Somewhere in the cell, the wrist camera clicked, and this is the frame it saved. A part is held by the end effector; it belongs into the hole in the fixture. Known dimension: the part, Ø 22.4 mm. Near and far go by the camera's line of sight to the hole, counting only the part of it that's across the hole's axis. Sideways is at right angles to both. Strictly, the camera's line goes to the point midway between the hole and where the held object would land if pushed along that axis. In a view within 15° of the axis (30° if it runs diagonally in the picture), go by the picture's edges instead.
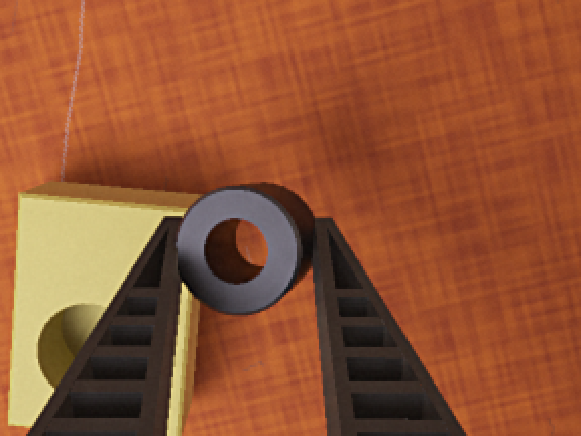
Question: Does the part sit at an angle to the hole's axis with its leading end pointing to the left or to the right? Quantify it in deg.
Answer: Right, 11°

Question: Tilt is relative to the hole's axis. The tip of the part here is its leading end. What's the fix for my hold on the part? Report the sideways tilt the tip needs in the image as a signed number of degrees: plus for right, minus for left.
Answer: -11°

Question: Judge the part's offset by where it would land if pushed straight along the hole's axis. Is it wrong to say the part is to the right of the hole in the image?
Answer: No

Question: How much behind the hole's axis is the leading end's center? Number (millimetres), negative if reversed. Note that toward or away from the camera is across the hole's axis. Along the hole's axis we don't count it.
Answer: -44

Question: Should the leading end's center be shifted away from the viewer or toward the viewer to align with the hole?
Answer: Away
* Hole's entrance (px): (87, 353)
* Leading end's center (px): (263, 238)
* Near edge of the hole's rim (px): (110, 309)
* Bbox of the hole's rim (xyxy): [37, 303, 138, 402]
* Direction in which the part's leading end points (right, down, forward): [0.22, -0.03, 0.97]
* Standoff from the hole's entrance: 13 mm
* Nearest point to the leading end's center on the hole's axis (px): (72, 373)
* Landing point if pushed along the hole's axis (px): (264, 227)
